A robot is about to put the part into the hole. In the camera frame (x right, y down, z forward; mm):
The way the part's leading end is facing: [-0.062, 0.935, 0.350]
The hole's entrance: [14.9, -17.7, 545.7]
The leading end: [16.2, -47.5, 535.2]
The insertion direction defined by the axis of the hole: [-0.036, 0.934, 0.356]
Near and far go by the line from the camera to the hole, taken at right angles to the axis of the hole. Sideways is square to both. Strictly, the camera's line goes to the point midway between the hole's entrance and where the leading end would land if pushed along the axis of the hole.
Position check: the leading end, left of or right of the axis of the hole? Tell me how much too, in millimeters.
0 mm
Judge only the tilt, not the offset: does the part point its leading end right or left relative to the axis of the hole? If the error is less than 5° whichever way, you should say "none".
none
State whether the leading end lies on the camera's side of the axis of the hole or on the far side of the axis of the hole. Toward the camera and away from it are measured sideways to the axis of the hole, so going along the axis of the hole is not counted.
far side
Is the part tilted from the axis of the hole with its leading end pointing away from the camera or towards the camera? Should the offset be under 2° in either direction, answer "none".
none
